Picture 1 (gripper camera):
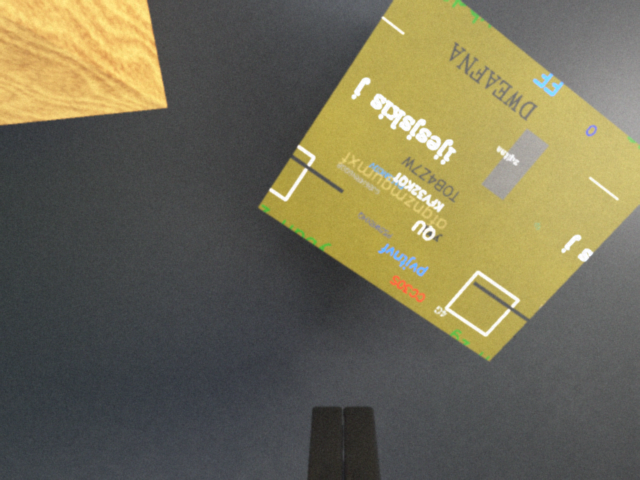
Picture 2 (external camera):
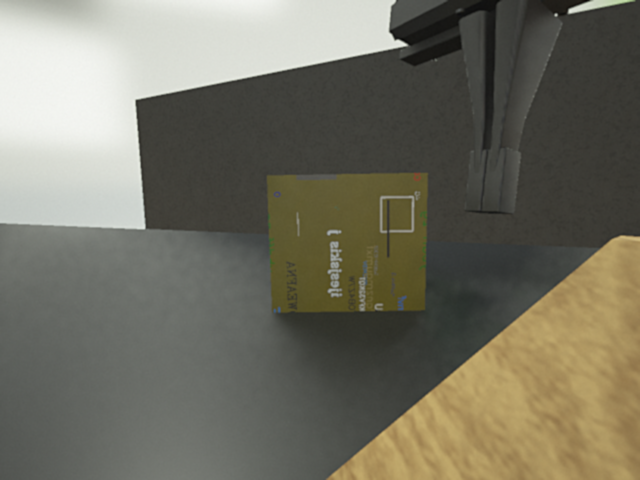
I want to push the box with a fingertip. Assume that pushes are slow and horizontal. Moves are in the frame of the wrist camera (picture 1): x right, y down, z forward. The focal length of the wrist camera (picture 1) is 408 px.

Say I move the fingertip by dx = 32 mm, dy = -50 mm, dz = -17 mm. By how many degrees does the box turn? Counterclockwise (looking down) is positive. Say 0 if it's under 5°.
21
